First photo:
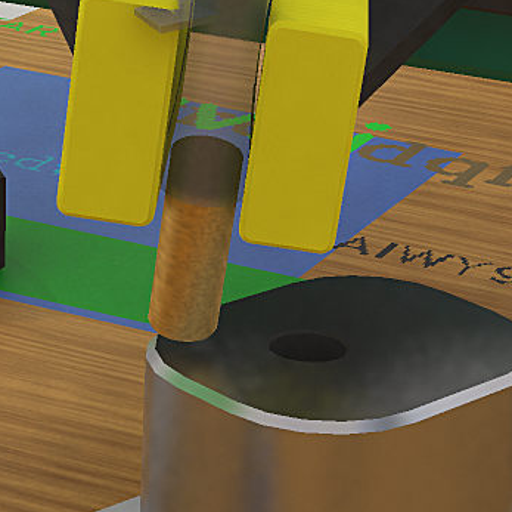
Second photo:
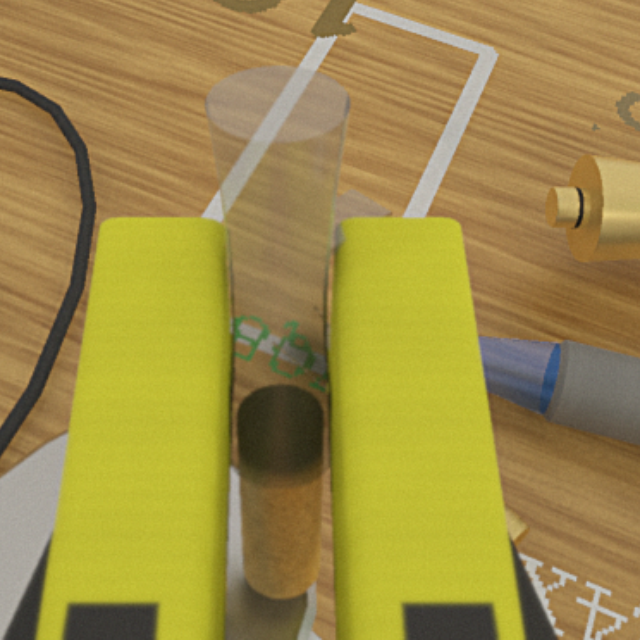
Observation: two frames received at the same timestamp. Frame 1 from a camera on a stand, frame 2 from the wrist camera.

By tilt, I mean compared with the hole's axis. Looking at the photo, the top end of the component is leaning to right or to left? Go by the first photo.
right

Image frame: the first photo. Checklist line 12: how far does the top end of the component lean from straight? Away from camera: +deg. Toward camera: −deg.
-11°

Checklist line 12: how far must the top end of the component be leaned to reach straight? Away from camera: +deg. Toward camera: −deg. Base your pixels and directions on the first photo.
11°

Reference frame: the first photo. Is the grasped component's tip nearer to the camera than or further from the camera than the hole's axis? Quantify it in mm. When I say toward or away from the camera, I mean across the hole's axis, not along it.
2 mm nearer

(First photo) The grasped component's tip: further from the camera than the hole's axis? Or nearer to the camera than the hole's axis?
Nearer
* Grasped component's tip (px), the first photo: (182, 323)
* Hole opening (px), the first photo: (308, 345)
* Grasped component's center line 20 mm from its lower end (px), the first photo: (210, 132)
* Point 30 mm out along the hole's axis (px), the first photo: (328, 32)
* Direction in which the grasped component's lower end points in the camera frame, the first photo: [-0.18, 0.84, 0.51]
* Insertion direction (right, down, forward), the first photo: [-0.08, 0.93, 0.35]
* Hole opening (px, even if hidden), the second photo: (136, 594)
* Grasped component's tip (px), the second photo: (281, 566)
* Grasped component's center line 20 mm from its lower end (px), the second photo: (280, 396)
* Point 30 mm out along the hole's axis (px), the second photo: (135, 391)
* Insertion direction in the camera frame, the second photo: [-0.09, 0.66, 0.75]
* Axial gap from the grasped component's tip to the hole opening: 2 mm
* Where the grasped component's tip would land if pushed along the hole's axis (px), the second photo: (278, 578)
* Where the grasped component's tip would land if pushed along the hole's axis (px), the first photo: (181, 345)
